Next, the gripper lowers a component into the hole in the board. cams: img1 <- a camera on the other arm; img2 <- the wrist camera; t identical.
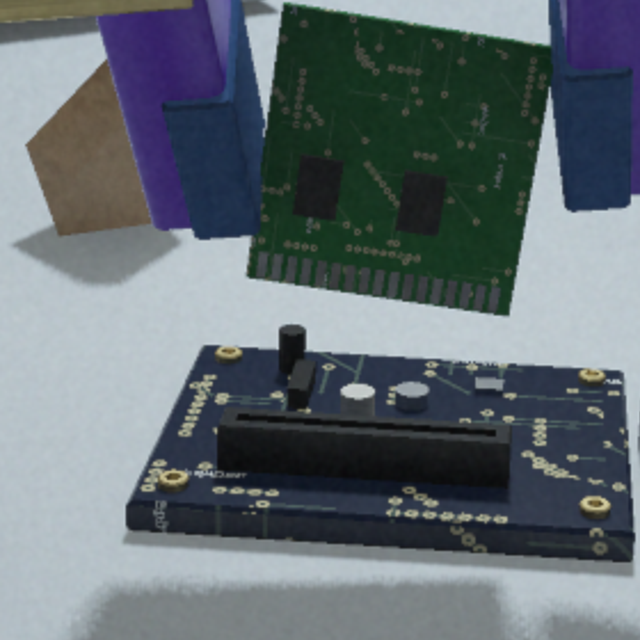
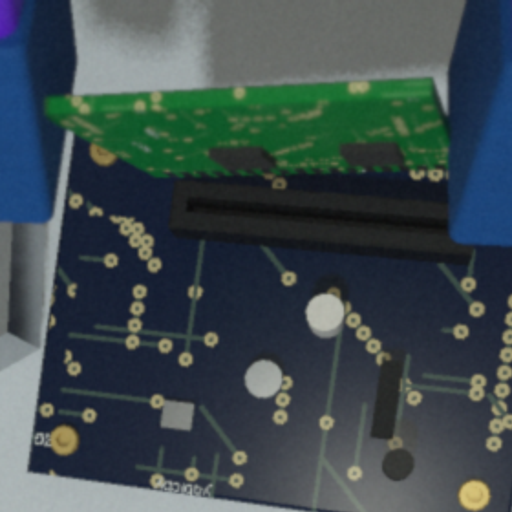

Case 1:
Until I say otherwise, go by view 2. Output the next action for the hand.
Tilt the component's top 8 degrees right and 6 degrees up in the image, pivoting on its leading end. Roll it 5 degrees clockwise, as seen from its top. Move the component 1 mm right and 1 mm down in the image. Then push it straight in.

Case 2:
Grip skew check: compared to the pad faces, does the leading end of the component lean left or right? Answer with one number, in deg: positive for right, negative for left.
14
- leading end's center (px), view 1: (378, 296)
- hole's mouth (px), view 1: (366, 425)
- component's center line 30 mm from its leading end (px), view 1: (411, 81)
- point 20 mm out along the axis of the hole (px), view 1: (369, 295)
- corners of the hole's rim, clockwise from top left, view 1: (238, 413), (496, 429), (495, 436), (235, 420)
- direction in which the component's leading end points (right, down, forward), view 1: [-0.17, 0.95, 0.27]
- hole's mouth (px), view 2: (319, 215)
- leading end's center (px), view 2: (302, 167)
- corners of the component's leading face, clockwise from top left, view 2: (157, 164), (460, 155), (459, 170), (157, 177)
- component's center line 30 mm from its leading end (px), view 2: (243, 114)
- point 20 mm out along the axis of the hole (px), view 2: (312, 174)
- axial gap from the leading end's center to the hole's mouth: 20 mm
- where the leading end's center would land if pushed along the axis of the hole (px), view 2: (310, 210)
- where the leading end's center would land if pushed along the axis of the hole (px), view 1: (374, 427)

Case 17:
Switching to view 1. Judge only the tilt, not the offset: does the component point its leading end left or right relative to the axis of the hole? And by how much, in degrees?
left, 7 degrees
